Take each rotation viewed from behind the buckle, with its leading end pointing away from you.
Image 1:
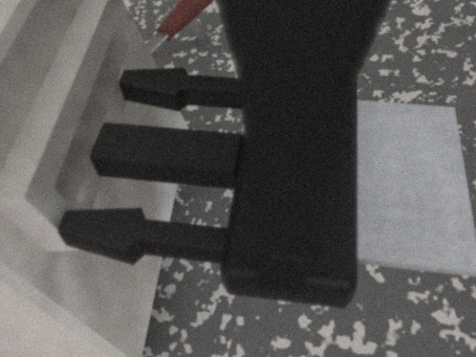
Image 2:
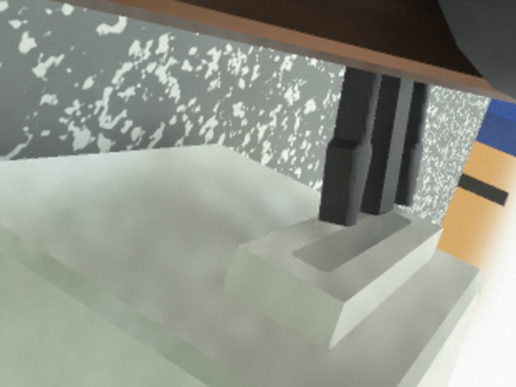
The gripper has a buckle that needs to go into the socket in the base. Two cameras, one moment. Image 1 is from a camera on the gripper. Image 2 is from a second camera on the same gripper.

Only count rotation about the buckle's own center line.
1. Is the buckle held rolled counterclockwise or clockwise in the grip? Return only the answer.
Counterclockwise

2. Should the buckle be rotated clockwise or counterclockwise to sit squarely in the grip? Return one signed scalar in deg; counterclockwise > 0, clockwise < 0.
-30
